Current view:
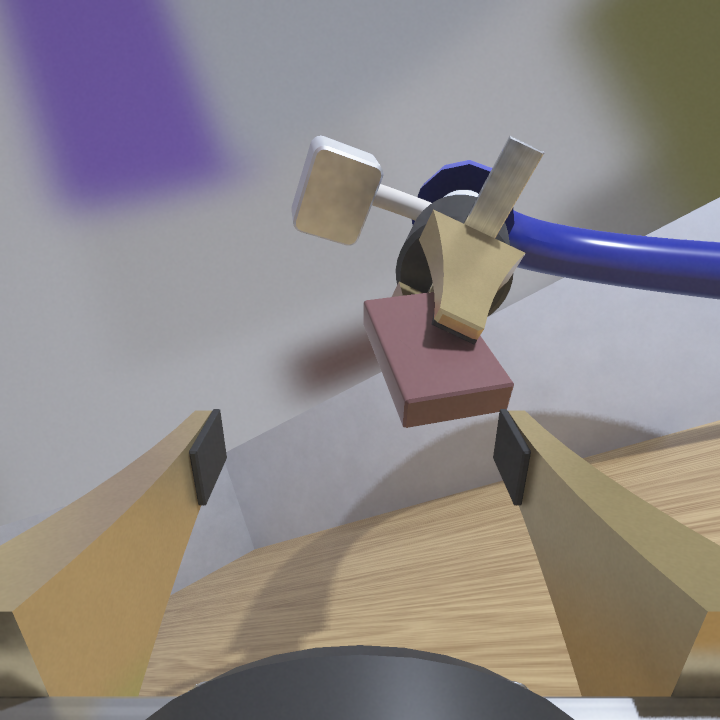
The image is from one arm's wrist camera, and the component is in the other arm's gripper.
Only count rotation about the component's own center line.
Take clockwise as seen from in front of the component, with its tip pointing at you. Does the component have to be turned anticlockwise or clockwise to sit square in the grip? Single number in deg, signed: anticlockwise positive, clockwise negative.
-22
